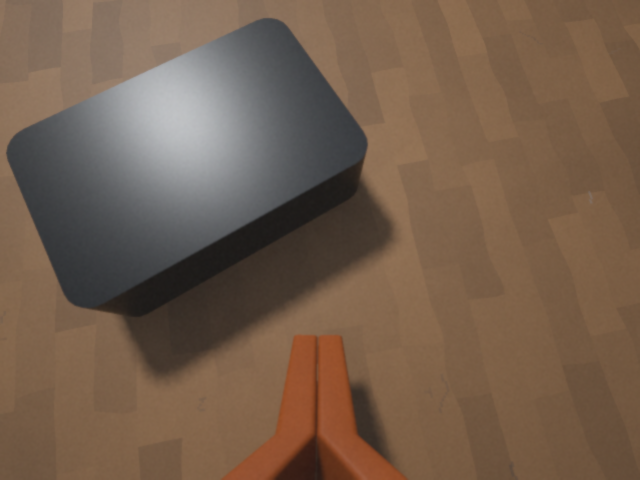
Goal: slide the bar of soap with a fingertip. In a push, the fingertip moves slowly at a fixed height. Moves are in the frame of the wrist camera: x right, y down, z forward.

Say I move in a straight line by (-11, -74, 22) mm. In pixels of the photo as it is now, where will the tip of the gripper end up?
(284, 114)

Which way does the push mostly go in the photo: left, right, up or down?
up

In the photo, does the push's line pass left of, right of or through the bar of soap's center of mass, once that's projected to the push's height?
Right of it

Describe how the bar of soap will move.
It slides, and turns counterclockwise by about 40° (seen from above).

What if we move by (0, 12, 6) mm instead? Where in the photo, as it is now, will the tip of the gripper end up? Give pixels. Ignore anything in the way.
(317, 399)
